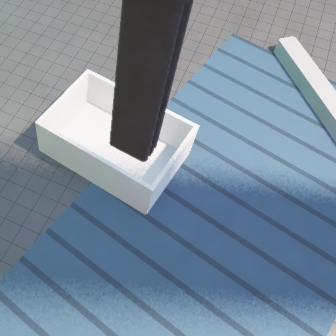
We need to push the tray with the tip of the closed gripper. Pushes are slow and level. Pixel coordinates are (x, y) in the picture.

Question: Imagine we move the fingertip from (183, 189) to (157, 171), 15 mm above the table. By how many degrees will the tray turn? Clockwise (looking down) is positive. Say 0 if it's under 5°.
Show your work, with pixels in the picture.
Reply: In the picture, it goes mostly left.
The center of mass is at (115, 142).
The push's line passes through the center of mass.
Pushing left, through the center of mass, slides it with almost no turn.
Answer: 0
